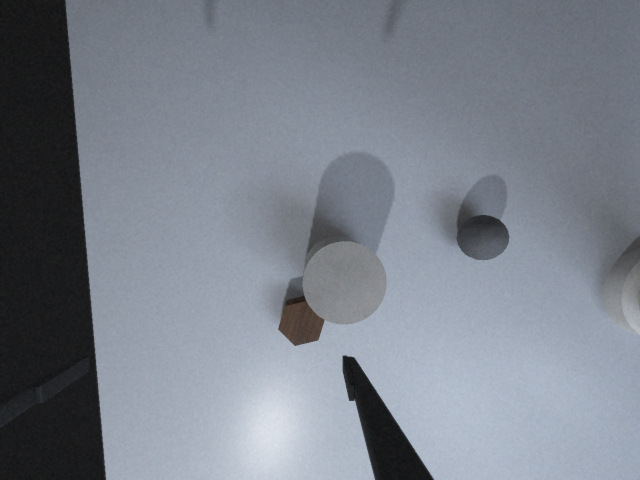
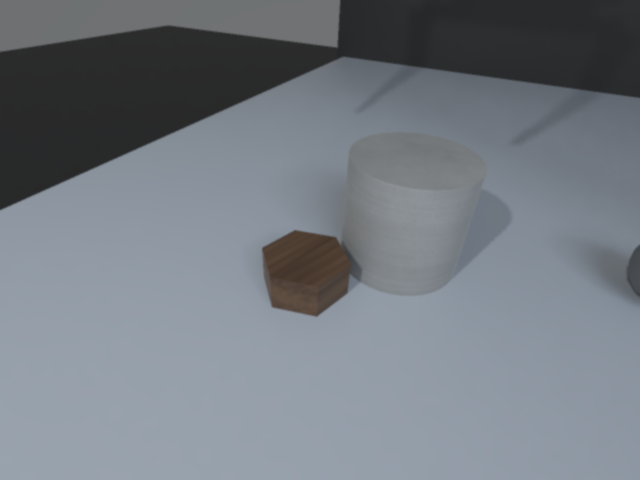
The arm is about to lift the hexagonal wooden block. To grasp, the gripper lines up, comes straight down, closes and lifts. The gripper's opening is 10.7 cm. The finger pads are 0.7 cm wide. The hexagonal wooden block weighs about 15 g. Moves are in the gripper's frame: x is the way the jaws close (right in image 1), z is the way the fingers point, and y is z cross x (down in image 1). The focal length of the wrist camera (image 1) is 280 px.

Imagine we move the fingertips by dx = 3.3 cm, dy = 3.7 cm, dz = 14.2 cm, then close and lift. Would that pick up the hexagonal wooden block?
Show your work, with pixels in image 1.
Open fingertips: [245, 323] and [357, 324]
Their height above the table: 0.9 cm
Way in: clear.
The fingers overlap it by 1.0 cm from their tips.
Width at the pads: 4.0 cm
Once gripped, the pads press on it about 10° from head-on.
Weight: about 15 g
Center of mass: [302, 319], 0.4 cm horizontally from the middle of where it's gripped
The pads can hold that.
Answer: Yes

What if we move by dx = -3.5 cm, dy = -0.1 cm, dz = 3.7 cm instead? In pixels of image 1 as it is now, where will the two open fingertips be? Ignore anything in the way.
[77, 327] and [273, 327]
